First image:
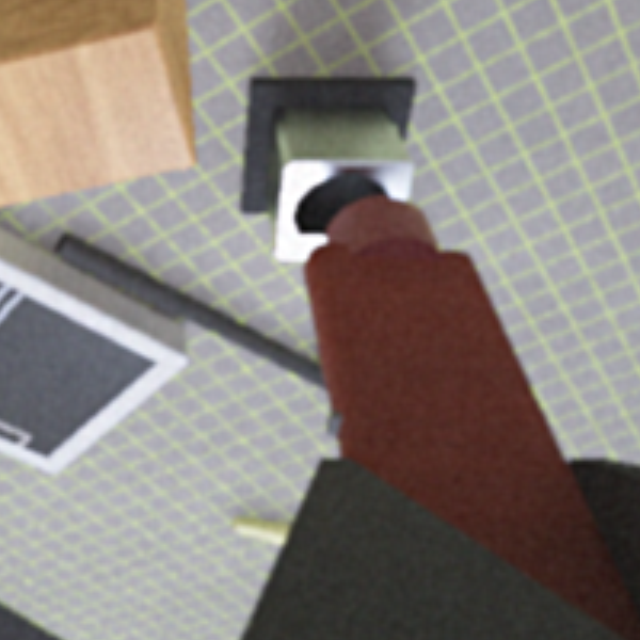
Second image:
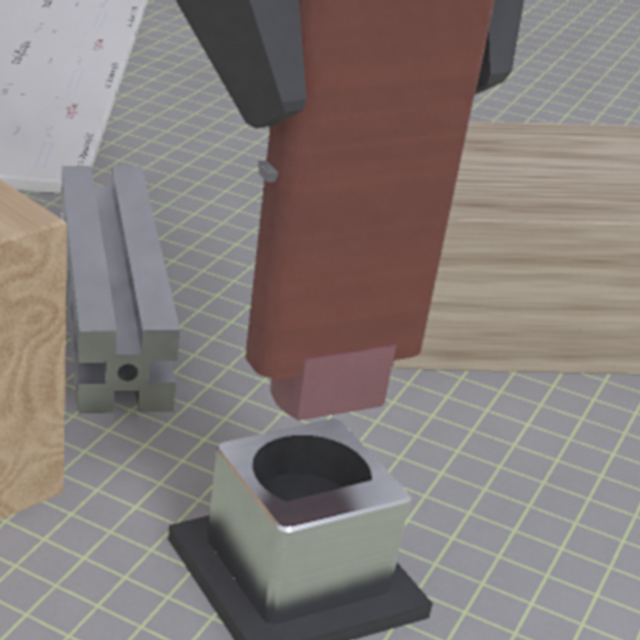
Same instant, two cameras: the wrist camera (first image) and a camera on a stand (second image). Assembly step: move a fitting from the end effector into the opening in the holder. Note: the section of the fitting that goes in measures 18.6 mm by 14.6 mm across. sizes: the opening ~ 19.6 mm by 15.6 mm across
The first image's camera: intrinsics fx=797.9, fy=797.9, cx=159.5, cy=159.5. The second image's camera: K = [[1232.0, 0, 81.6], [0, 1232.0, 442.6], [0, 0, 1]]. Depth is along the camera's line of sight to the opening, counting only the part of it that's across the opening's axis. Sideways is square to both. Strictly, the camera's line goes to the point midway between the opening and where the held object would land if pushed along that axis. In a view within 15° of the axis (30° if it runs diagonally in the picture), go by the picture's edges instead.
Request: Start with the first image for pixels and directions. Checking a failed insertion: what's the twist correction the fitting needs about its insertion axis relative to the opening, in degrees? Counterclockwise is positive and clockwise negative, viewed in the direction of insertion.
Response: 4.6°

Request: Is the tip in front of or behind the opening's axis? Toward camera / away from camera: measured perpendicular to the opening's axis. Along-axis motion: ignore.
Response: in front

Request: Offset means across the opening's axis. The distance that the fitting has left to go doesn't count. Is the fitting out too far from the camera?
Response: No
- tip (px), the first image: (376, 234)
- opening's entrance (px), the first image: (342, 213)
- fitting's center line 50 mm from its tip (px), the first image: (461, 490)
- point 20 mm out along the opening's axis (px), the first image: (363, 287)
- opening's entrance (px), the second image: (311, 470)
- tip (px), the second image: (326, 396)
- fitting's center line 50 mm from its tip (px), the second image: (373, 98)
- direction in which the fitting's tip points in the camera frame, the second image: [-0.01, 0.80, 0.60]
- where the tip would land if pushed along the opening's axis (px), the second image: (317, 450)
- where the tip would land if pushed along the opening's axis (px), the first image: (363, 196)
